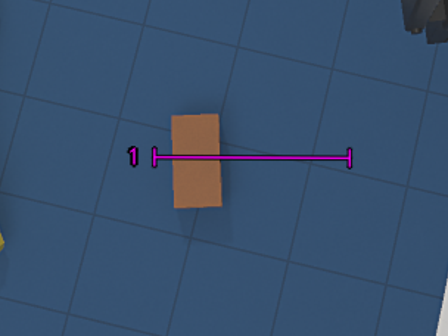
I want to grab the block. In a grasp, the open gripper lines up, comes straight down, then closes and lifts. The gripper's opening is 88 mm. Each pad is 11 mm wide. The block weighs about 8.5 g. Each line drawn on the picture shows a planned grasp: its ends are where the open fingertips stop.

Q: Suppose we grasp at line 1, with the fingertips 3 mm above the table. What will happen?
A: It's held firmly, and lifts cleanly.
